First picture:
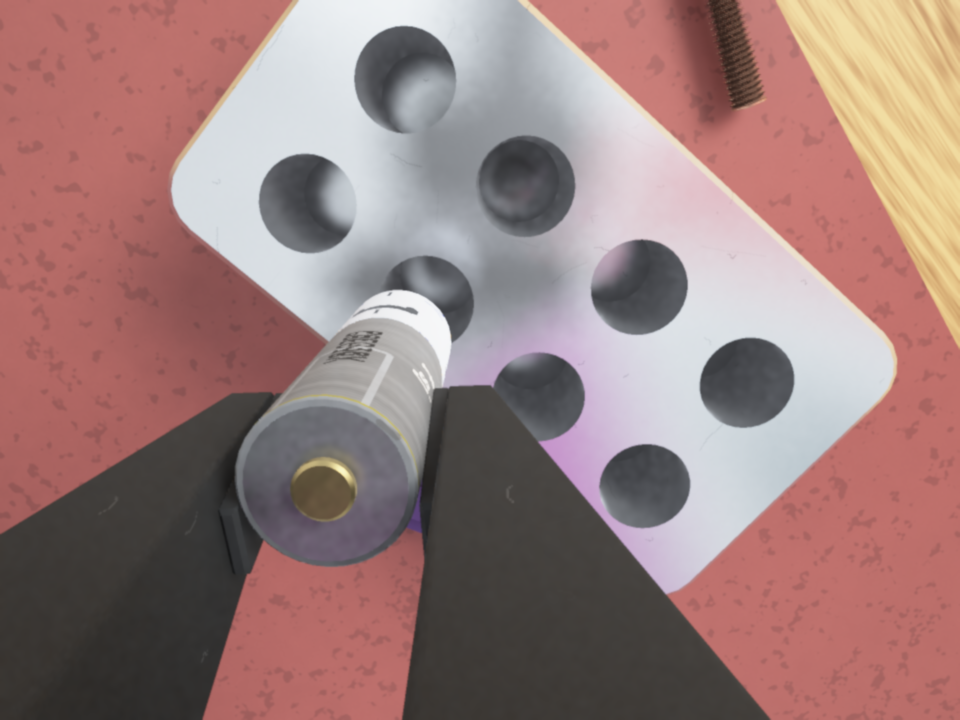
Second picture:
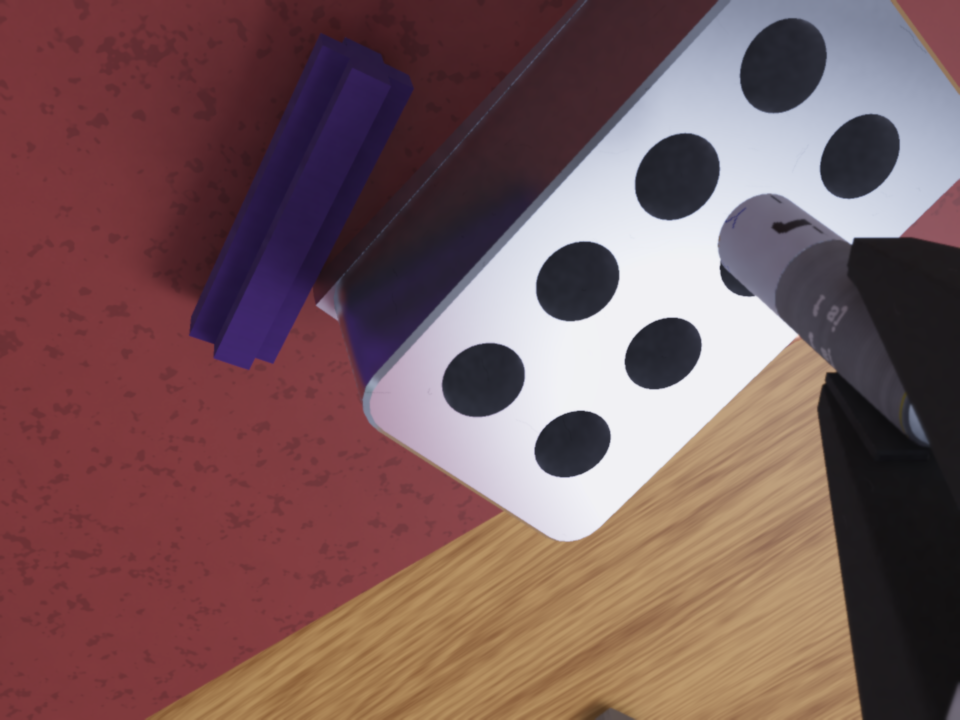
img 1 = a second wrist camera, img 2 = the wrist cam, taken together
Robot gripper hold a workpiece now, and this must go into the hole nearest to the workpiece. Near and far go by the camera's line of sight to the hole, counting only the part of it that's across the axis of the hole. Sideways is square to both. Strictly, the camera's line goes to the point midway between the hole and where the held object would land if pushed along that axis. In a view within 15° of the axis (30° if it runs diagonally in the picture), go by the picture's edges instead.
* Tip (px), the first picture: (399, 340)
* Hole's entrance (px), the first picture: (426, 303)
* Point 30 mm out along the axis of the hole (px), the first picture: (408, 341)
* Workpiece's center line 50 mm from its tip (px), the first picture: (325, 486)
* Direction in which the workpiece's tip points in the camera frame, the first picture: [0.02, -0.24, 0.97]
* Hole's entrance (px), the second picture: (677, 177)
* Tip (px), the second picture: (757, 235)
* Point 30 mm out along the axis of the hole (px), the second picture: (754, 241)
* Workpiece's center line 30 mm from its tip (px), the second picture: (863, 321)
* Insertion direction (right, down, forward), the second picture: [-0.24, -0.49, 0.84]
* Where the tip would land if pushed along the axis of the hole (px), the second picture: (679, 171)
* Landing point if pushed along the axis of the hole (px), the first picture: (419, 302)
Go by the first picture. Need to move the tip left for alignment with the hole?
No
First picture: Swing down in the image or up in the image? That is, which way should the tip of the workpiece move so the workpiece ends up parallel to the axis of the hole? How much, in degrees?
0.0 deg
